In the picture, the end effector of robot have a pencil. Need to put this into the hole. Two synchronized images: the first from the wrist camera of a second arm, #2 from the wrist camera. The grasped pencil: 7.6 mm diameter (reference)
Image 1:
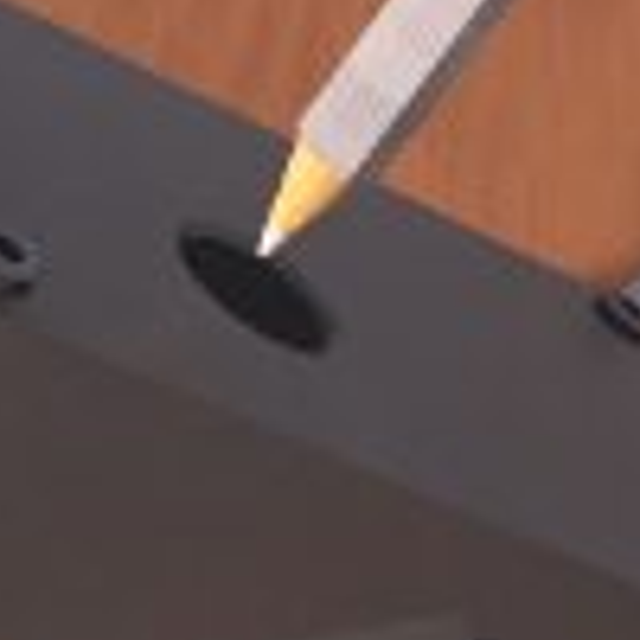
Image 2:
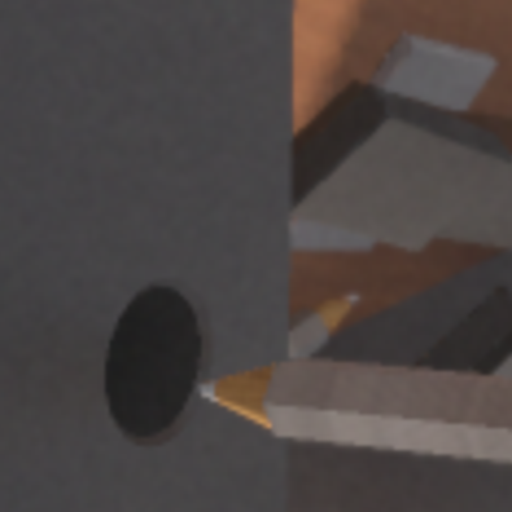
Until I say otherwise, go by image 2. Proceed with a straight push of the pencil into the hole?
Yes. It's lined up and straight, so guide it straight in.
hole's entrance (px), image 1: [258, 286]
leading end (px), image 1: [262, 253]
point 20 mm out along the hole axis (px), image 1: [403, 94]
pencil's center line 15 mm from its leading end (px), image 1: [372, 106]
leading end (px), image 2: [201, 387]
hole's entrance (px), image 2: [161, 361]
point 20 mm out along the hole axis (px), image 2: [331, 377]
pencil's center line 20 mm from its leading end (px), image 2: [373, 405]
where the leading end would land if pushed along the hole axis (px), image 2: [171, 384]
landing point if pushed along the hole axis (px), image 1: [237, 286]
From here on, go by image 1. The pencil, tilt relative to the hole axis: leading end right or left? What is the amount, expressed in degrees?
0 degrees
